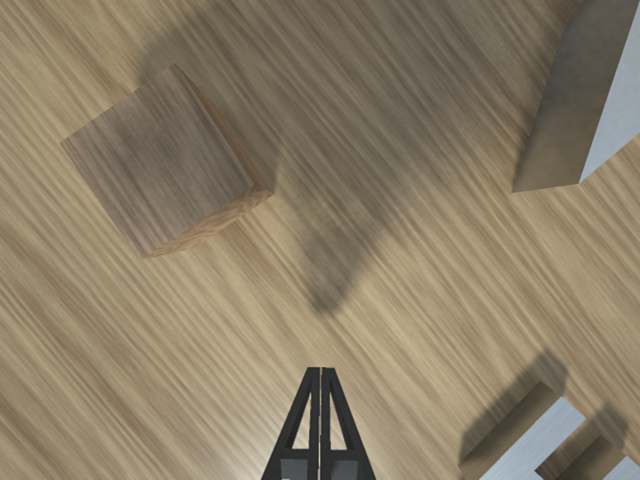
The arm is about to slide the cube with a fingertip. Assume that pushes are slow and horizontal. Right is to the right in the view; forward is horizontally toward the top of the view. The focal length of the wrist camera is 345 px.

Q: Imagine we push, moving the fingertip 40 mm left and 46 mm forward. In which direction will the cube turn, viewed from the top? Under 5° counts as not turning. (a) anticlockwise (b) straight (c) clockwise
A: c

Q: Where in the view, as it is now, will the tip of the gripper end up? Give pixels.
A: (168, 201)
